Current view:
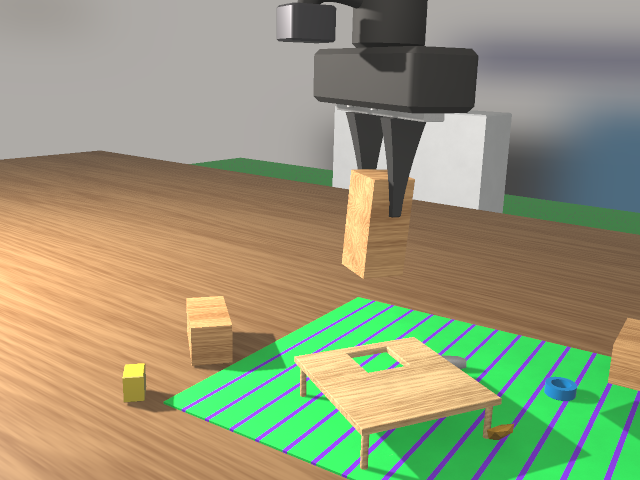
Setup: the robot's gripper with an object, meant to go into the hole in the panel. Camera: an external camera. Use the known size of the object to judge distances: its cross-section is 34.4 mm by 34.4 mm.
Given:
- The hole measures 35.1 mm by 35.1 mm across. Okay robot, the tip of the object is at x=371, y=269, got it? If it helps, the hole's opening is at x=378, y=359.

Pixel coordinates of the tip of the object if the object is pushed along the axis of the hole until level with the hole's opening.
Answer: x=367, y=350
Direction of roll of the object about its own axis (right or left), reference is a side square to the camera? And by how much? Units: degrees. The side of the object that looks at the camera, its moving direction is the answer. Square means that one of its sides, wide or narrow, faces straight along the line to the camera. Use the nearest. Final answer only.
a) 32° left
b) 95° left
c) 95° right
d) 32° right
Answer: d
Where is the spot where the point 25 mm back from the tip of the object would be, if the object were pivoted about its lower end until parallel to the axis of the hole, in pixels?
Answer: x=373, y=237
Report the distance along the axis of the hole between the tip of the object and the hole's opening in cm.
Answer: 6.72 cm
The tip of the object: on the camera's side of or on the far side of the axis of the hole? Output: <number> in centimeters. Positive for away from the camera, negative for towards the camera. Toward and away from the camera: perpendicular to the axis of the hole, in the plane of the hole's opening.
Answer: 1.51
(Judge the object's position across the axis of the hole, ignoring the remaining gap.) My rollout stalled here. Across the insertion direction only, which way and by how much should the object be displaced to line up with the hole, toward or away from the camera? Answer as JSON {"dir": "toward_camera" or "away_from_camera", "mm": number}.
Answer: {"dir": "toward_camera", "mm": 15.1}
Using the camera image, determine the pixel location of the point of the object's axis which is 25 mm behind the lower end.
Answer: x=375, y=238
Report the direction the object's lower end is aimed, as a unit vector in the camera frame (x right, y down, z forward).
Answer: [-0.09, 0.96, 0.28]
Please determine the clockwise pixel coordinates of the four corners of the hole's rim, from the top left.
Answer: x=347, y=353, x=386, y=346, x=409, y=364, x=368, y=372
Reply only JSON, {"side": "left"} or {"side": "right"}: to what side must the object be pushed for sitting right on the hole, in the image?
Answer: {"side": "right"}
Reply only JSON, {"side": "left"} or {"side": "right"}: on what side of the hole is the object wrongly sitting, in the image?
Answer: {"side": "left"}
